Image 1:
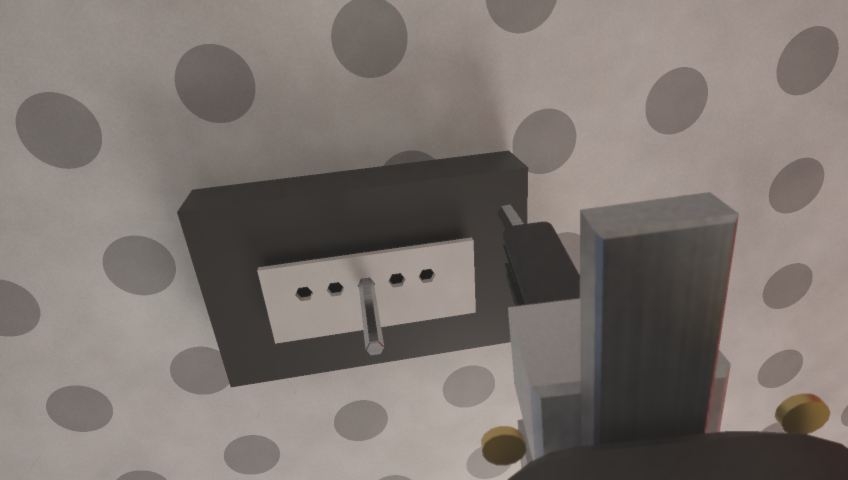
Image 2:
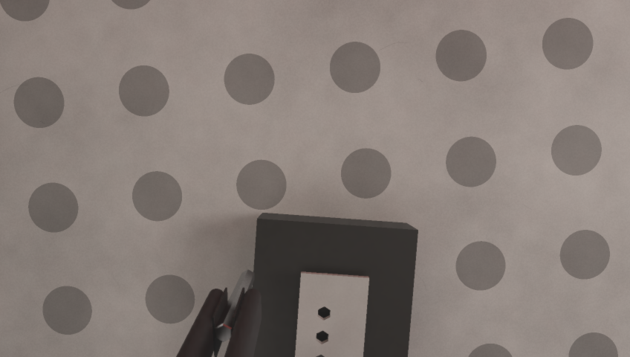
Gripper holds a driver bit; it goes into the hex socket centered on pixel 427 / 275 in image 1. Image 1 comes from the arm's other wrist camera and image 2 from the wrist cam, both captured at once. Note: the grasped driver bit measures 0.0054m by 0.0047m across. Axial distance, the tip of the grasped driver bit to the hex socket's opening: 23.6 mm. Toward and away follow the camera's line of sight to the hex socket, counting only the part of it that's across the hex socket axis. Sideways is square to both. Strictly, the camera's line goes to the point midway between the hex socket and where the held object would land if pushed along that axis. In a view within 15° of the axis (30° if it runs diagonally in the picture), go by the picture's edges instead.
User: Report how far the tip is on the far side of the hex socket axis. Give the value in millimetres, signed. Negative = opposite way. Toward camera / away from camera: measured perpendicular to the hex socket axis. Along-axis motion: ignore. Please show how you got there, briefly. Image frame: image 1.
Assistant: Image 1: tip at (506, 212), hex socket at (427, 275)
Image 2: tip at (248, 275), hex socket at (324, 313)
Let g be the gap along the axis, d the offset away from image 1's camera, and s the offset to the right in image 1
s ≈ 31.8 mm
In image 1 it looks -9.9 mm out along the axis: 0.52 g + 0.84 d - 0.14 s = -9.9
In image 2 it looks -27.1 mm across the axis (right is positive): 0.98 d - 0.21 s = -27.1
Solving: g = 23.2 mm, d = -20.8 mm
Answer: -20.8
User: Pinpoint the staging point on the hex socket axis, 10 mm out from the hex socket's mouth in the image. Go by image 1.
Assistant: (432, 290)
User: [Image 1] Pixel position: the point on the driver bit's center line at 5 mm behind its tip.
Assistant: (510, 219)
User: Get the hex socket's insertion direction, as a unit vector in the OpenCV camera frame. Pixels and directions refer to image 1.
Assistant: [-0.15, -0.43, 0.89]
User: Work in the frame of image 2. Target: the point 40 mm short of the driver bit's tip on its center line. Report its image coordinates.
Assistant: (225, 328)
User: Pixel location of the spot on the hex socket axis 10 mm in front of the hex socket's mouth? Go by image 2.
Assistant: (325, 322)
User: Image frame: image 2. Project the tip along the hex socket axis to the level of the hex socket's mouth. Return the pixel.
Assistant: (256, 260)
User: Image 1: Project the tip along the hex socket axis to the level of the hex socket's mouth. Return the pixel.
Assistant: (484, 185)
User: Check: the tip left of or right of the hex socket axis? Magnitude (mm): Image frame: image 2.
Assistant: Left, 32.9 mm
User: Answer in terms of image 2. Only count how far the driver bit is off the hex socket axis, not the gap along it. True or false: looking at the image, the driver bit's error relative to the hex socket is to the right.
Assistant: False
